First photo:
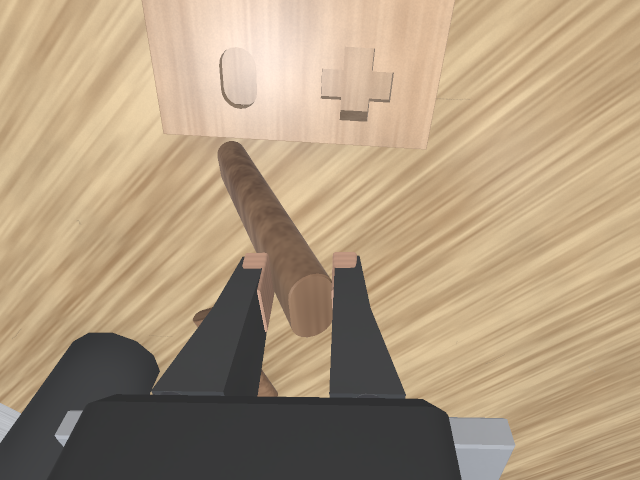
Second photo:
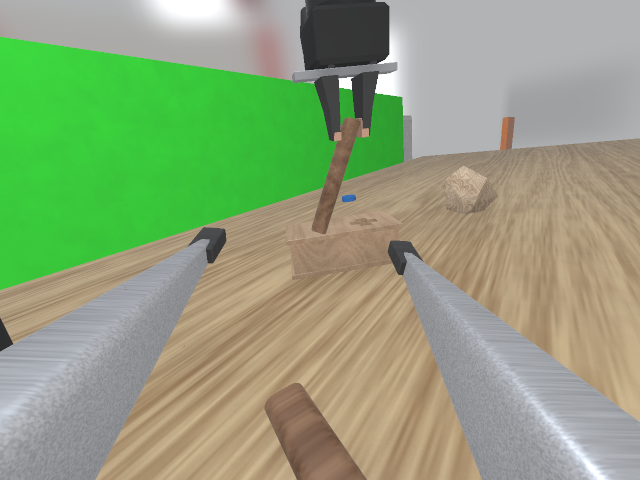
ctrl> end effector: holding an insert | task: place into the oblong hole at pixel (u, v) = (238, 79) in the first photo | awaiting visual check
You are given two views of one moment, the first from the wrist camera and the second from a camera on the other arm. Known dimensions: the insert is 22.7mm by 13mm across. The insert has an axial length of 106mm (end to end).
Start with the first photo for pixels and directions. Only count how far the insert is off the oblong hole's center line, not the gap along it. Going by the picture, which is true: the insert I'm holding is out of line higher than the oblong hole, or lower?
lower
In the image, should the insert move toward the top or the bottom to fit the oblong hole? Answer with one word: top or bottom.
top
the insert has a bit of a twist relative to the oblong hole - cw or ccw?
ccw
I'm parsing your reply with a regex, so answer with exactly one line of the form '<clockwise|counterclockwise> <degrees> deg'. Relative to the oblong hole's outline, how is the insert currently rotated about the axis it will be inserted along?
counterclockwise 5 deg
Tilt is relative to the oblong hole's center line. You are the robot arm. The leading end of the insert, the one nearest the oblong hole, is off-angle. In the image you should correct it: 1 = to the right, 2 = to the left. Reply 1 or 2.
1
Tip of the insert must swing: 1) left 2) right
2
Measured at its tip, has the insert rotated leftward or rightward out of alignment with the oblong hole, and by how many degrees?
Leftward, 24°
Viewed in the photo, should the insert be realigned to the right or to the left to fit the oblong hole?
Right
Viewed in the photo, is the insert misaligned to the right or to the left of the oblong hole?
Left
